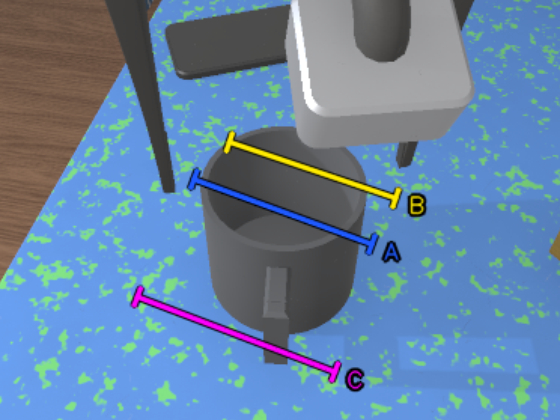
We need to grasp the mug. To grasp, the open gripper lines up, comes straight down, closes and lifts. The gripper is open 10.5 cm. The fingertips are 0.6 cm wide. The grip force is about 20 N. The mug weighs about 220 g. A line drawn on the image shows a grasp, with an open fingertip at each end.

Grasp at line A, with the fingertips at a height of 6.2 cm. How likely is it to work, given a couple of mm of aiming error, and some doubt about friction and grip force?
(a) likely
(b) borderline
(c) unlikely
a
